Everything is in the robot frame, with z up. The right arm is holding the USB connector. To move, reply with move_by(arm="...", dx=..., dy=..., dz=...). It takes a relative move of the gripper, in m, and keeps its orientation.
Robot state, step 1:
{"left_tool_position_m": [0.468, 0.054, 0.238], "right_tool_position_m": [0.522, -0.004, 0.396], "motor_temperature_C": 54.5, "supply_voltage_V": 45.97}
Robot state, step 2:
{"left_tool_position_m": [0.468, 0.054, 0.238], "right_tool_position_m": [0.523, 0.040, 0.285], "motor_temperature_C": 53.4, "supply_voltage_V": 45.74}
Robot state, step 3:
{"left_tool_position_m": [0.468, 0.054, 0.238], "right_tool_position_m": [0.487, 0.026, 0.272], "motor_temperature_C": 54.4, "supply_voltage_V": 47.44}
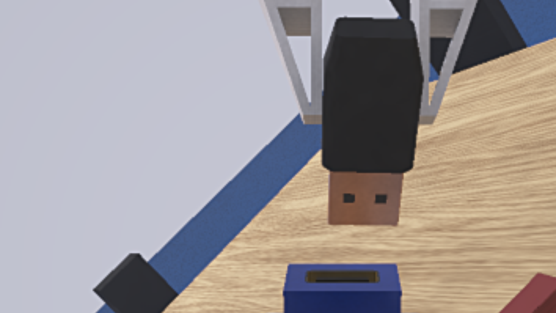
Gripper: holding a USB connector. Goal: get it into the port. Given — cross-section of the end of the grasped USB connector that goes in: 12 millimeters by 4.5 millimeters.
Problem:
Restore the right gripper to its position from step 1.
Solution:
move_by(arm="right", dx=0.035, dy=-0.030, dz=0.124)
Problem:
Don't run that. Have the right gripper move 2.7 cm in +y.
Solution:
move_by(arm="right", dx=0.000, dy=0.027, dz=0.000)
